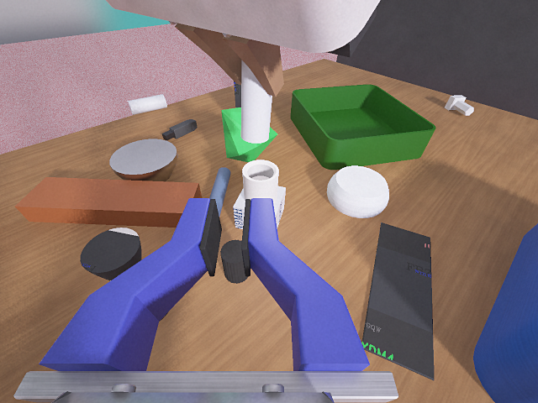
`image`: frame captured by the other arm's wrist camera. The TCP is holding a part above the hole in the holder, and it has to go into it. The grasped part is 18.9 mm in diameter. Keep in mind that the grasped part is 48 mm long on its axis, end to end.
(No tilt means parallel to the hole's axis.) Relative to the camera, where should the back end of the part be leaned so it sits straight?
Toward the camera
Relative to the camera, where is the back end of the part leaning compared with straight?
Away from the camera
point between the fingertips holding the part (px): (259, 84)
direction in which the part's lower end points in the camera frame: [-0.08, 0.77, 0.64]
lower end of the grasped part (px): (254, 136)
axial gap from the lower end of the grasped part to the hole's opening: 26.5 mm
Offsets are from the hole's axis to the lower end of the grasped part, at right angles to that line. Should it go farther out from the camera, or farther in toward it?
Farther in toward the camera, 2.7 mm.
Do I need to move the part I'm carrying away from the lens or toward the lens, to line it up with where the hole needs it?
I need to move it toward the lens.
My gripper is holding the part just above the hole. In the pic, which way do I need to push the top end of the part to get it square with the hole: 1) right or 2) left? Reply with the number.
2
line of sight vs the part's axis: 64 degrees
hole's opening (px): (260, 170)
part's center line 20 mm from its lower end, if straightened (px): (254, 108)
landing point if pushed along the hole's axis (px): (255, 168)
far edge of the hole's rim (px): (260, 162)
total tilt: 6 degrees
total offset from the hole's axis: 4.6 mm
